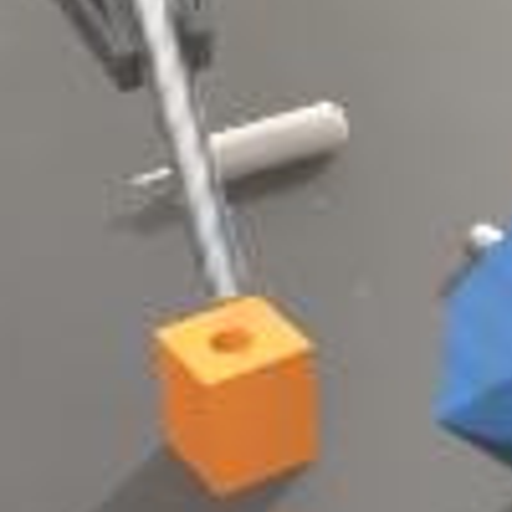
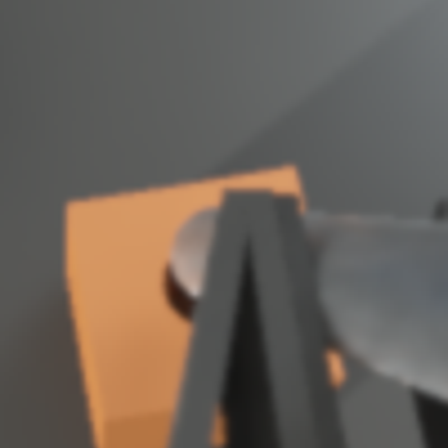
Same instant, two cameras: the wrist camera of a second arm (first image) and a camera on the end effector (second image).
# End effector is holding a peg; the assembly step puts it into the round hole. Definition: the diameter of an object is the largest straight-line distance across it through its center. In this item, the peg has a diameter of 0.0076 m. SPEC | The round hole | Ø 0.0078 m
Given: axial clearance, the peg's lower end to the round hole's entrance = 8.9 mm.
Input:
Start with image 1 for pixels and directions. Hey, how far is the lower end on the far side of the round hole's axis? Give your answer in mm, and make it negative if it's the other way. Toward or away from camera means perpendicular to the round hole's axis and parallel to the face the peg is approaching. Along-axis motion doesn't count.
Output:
0.0
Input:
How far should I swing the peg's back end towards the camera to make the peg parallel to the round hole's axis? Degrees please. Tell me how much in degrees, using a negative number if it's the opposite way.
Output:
17
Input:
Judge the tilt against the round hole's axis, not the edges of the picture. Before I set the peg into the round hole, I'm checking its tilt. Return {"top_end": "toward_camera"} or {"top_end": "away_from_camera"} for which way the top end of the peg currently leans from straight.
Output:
{"top_end": "away_from_camera"}
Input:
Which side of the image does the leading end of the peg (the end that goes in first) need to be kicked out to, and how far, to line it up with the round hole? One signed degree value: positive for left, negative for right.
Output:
11°
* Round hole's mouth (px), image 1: (231, 341)
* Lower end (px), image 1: (227, 296)
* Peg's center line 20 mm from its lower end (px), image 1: (196, 181)
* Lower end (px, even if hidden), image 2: (217, 253)
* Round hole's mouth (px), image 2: (209, 283)
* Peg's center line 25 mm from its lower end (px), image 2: (286, 270)
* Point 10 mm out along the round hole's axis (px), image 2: (218, 249)
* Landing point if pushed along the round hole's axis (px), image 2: (208, 283)
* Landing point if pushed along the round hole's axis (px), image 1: (231, 341)
